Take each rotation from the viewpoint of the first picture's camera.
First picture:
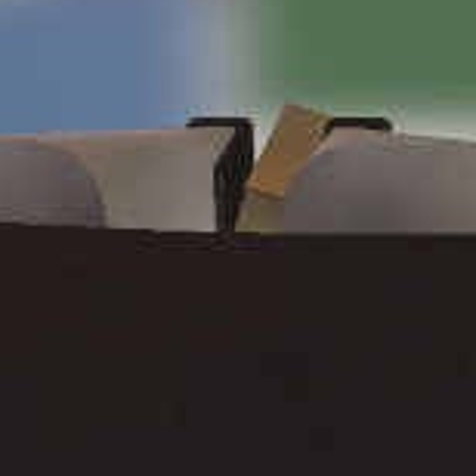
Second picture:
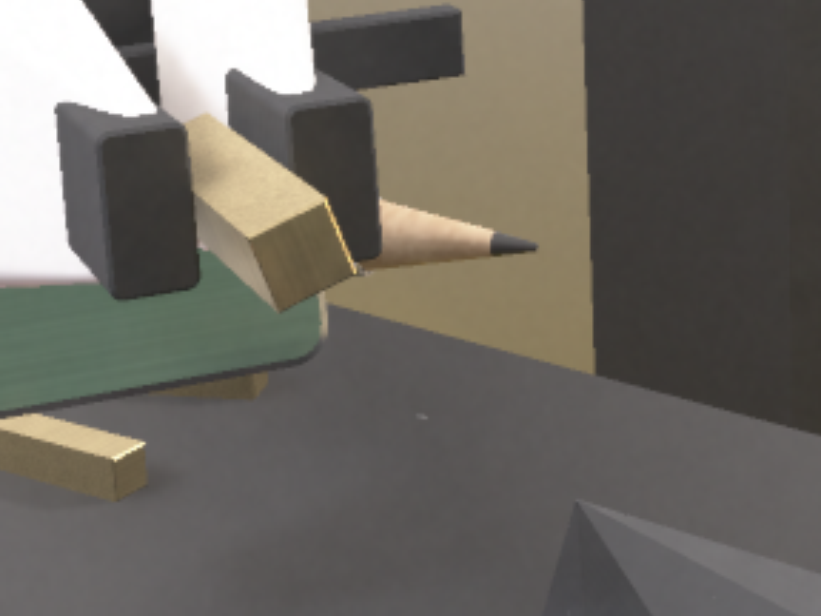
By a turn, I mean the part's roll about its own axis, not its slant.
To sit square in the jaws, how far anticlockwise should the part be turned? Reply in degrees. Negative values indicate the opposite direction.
18
